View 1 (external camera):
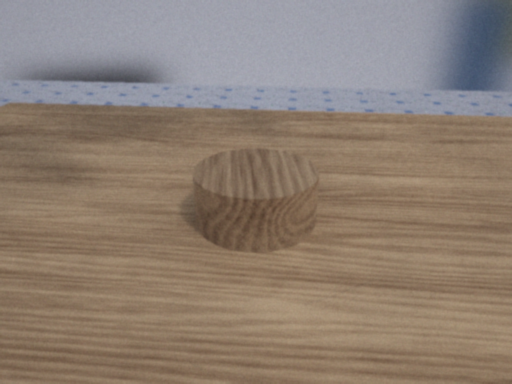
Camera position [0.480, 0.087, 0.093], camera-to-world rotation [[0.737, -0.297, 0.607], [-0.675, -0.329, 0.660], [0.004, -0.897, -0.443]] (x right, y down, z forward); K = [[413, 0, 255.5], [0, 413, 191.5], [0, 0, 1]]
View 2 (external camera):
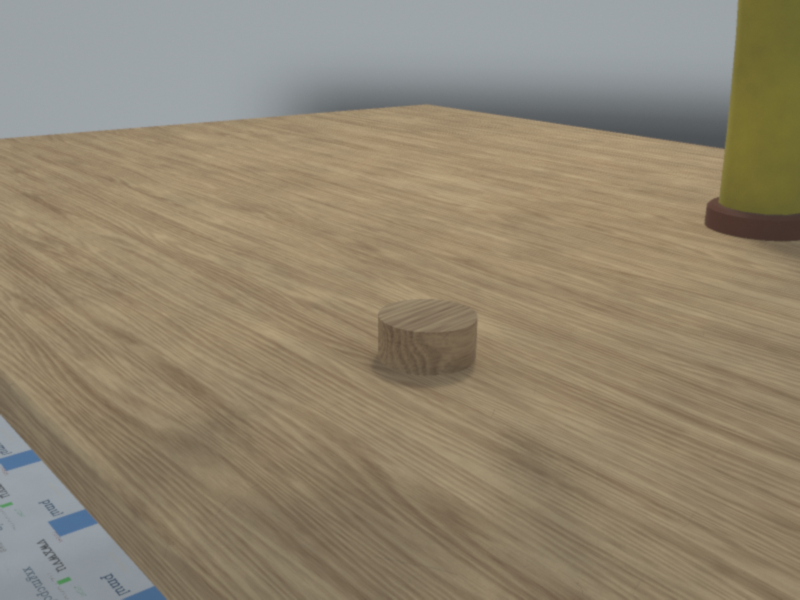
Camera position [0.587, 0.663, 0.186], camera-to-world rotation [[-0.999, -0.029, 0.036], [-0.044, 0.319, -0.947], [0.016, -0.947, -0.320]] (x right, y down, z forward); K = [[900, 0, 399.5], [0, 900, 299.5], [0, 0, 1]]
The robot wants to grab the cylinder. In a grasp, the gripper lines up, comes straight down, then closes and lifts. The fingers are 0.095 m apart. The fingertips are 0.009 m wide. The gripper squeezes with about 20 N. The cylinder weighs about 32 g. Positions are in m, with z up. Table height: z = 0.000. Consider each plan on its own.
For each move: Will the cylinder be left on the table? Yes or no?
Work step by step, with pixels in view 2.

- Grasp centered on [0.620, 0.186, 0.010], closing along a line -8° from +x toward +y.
Open fingertips: [292, 318] and [457, 331]
Their height above the table: 0.010 m
Way in: a finger hits the cylinder at [461, 305].
Answer: Yes

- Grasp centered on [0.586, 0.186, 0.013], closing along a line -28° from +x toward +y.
Open fingertips: [363, 305] and [513, 337]
Their height above the table: 0.013 m
Way in: clear.
The fingers overlap it by 0.011 m from their tips.
They meet a corner or a slope.
That's too steep for friction to hold.
Answer: Yes

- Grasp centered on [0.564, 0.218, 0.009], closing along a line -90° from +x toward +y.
Open fingertips: [479, 387] and [471, 319]
Their height above the table: 0.009 m
Way in: clear.
The fingers overlap it by 0.015 m from their tips.
They only catch its edge, so the first finger pushes it aside.
Answer: Yes

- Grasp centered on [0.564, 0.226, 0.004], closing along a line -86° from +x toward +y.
Open fingertips: [467, 332] and [484, 404]
Their height above the table: 0.004 m
Way in: clear.
The fingers overlap it by 0.020 m from their tips.
They only catch its edge, so the first finger pushes it aside.
Answer: Yes

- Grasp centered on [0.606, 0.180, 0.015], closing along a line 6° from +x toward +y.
Open fingertips: [315, 312] and [482, 311]
Their height above the table: 0.015 m
Way in: clear.
The fingers overlap it by 0.008 m from their tips.
They only catch its edge, so the first finger pushes it aside.
Answer: Yes
